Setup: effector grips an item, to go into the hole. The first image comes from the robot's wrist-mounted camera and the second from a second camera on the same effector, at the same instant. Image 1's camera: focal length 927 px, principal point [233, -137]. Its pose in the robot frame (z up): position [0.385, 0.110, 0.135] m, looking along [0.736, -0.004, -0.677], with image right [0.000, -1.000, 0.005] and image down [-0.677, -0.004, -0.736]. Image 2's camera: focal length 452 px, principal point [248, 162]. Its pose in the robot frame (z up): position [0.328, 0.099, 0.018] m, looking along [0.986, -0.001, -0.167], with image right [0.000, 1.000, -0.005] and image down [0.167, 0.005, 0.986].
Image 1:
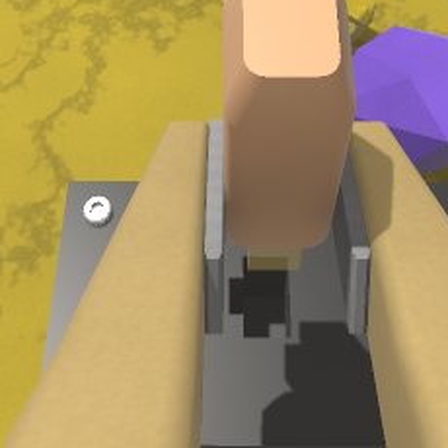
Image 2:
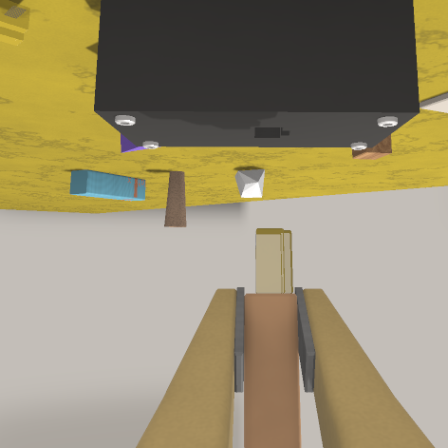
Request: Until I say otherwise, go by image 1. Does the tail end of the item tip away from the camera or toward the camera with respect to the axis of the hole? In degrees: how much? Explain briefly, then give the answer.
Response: If it were straight, the item would be seen about 26° from end-on
It's seen about 19° from end-on
Its tail end leans 26 - 19 = 7° toward the camera, so its leading end points away from the camera
So: Toward, 7°
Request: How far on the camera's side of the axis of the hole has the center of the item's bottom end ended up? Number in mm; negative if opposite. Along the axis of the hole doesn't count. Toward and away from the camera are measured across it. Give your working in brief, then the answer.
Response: Image 1: leading end at [272, 225], hole at [266, 295]
Image 2: leading end at [268, 231], hole at [268, 132]
Let g be the gap along the axis, d the offset away from image 1's camera, and s the offset to the right in image 1
s ≈ 0.1 mm
In image 1 it looks 8.6 mm out along the axis: 0.38 g + 0.92 d = 8.6
In image 2 it looks 24.8 mm out along the axis: 0.97 g + 0.23 d - 0.03 s = 24.8
Solving: g = 25.9 mm, d = -1.3 mm
So: 1.3
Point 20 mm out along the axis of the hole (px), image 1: [270, 235]
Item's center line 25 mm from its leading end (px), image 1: [279, 146]
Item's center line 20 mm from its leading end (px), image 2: [269, 315]
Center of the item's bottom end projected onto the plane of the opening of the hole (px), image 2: [268, 131]
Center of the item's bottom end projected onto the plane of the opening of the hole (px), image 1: [266, 305]
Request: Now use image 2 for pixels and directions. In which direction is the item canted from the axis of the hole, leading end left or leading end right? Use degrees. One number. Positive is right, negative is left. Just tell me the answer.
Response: -1
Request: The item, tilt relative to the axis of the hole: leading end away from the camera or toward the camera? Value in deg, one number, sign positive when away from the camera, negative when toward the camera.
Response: 7
